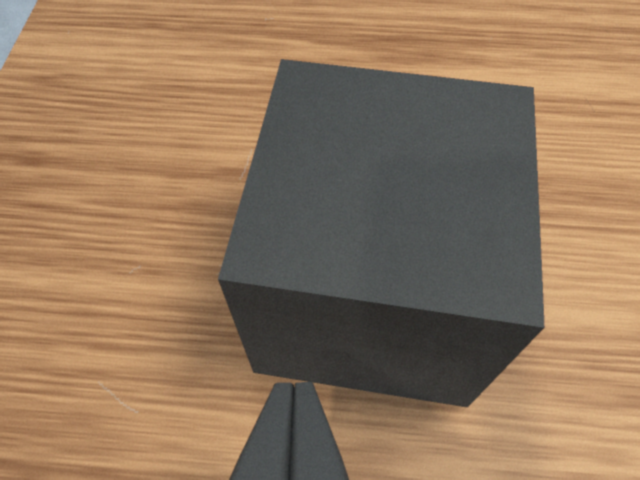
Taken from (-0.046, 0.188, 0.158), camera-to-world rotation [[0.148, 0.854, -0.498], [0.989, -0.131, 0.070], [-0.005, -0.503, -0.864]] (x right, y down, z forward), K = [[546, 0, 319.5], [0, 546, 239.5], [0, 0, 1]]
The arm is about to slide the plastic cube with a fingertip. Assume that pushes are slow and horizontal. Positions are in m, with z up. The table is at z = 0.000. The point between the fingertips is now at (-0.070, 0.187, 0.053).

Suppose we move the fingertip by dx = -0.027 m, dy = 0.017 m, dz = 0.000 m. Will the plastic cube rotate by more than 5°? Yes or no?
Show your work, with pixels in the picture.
The push goes from (295, 412) to (359, 271).
In the picture, it goes mostly up.
The center of mass is at (379, 243). Projected to the push's height, it's at (388, 196).
The push's line passes through the center of mass.
Pushing up, through the center of mass, slides it with almost no turn.
Answer: No
